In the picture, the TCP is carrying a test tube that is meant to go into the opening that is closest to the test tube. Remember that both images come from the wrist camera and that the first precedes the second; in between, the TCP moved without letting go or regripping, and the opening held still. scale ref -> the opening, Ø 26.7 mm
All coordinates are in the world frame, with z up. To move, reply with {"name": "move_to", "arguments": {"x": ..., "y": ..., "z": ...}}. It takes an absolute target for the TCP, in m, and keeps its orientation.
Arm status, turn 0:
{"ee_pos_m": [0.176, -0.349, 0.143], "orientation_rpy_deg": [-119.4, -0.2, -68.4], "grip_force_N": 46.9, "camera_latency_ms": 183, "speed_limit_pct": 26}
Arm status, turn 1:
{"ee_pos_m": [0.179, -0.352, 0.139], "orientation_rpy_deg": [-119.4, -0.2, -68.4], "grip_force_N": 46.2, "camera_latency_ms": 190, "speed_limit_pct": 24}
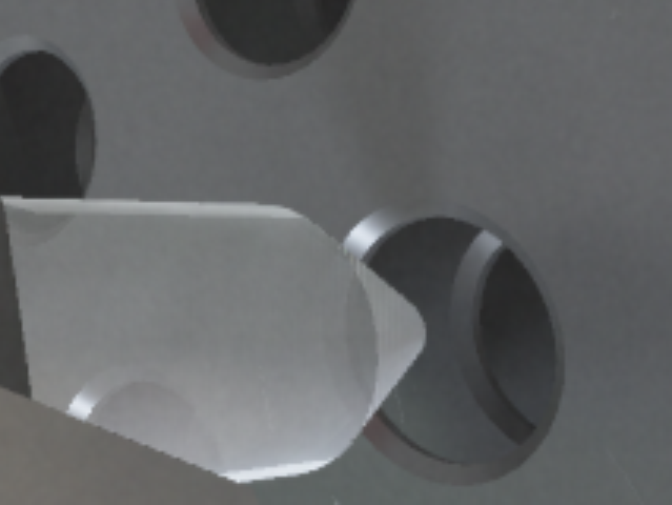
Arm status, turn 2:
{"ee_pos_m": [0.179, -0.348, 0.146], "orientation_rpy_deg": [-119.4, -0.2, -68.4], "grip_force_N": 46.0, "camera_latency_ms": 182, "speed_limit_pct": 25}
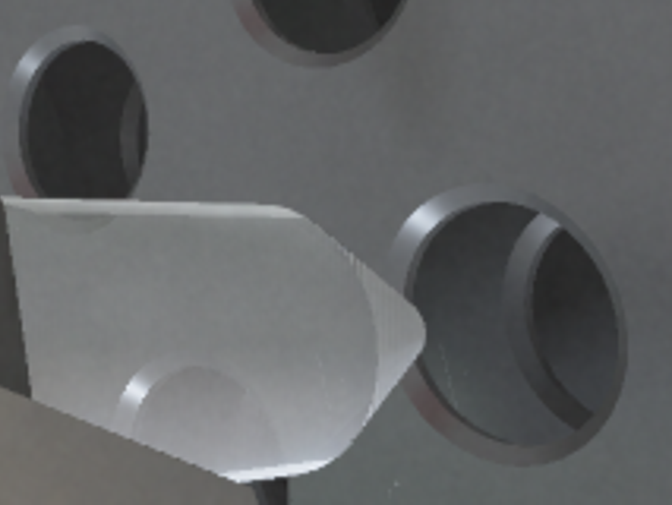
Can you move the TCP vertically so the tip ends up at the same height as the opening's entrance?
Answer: {"name": "move_to", "arguments": {"x": 0.179, "y": -0.348, "z": 0.131}}
